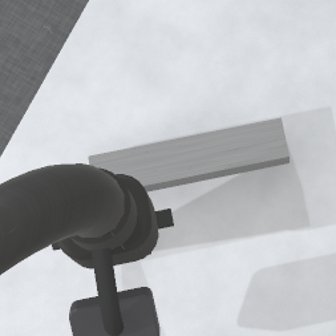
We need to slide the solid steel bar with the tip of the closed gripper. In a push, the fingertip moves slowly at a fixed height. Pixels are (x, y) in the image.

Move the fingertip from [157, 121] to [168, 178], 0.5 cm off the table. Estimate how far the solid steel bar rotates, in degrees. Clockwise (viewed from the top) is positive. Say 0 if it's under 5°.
-26
